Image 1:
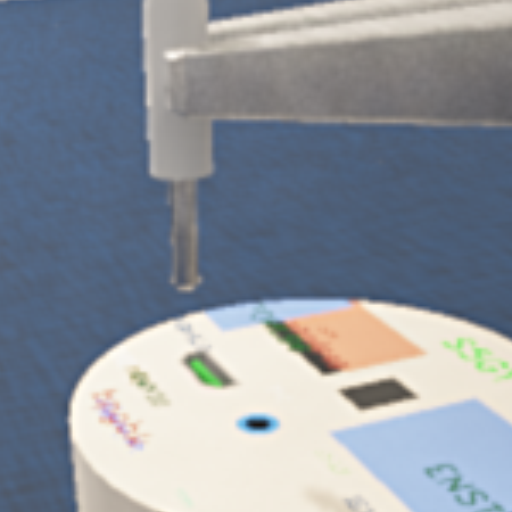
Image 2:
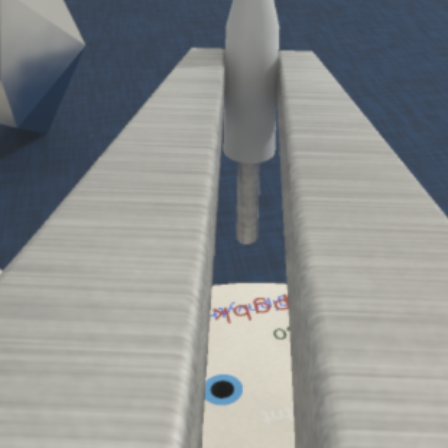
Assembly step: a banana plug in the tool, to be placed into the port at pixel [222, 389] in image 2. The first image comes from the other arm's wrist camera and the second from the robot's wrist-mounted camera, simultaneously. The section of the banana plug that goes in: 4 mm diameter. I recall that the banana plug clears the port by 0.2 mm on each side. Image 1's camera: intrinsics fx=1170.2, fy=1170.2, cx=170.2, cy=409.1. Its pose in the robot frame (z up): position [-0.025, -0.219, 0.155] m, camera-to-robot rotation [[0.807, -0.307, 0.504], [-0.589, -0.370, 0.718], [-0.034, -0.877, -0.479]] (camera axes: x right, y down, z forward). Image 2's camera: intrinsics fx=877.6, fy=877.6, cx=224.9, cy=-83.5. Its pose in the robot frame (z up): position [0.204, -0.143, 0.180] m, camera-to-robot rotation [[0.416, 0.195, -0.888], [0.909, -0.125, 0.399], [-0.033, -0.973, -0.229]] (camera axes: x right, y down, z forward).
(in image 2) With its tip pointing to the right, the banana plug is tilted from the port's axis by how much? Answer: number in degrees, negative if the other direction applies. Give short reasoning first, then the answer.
Tip at [246, 239]
30 mm back along its center line: [250, 88]
If it were straight, that would be at [241, 87]
The difference has a component of 9.0 px to the right
At about 5.7 px/mm, that's 9.0 / 5.7 = 1.6 mm
Its tail end leans asin(1.6 / 30) = 3° that way, so its tip points to the left
Answer: -3
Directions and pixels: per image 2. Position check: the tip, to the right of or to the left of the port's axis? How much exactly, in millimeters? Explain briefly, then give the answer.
Tip at [246, 239], port at [222, 389]
Gap along the axis ≈ 23.1 mm
Pushed straight in, it lands at [250, 348]
Its miss has a component of 29.1 px to the right
Scale that way ≈ 5.44 px/mm
Offset = 29.1 / 5.44 = 5.3 mm
Answer: right, 5.3 mm
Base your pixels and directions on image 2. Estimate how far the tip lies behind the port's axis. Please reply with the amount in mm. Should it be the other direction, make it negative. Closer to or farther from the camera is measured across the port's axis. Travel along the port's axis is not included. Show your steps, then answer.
Image 2: tip at [246, 239], port at [222, 389]
Image 1: tip at [186, 286], port at [258, 424]
Let g be the gap along the axis, d the offset away from image 2's camera, and s the offset to the right in image 2
s ≈ 5.3 mm
In image 2 it looks 23.9 mm out along the axis: 0.75 g + 0.66 d - 0.01 s = 23.9
In image 1 it looks -11.2 mm across the axis (right is positive): -0.96 d - 0.28 s = -11.2
Solving: g = 23.0 mm, d = 10.1 mm
Answer: 10.1
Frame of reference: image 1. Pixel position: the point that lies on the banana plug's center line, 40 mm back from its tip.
[175, 17]
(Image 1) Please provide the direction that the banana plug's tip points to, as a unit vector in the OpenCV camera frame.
[0.04, 0.90, 0.43]
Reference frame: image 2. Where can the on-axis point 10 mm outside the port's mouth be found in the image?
[220, 341]
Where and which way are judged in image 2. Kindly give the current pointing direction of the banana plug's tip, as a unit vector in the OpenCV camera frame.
[-0.02, 0.97, 0.23]
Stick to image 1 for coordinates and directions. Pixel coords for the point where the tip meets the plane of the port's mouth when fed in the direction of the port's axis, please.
[190, 416]
